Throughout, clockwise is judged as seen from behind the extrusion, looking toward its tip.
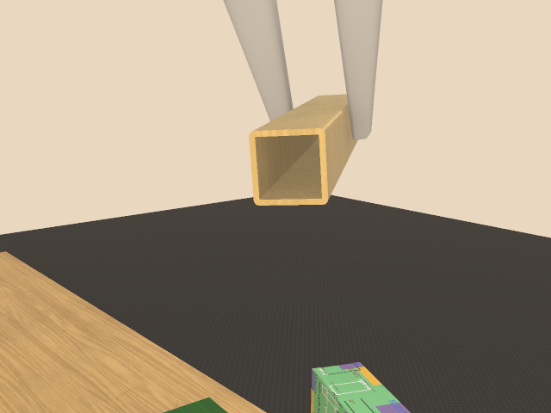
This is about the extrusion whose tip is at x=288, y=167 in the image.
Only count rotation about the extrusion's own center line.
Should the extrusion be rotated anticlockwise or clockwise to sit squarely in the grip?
clockwise
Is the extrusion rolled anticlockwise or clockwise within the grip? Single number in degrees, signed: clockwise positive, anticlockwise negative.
-6
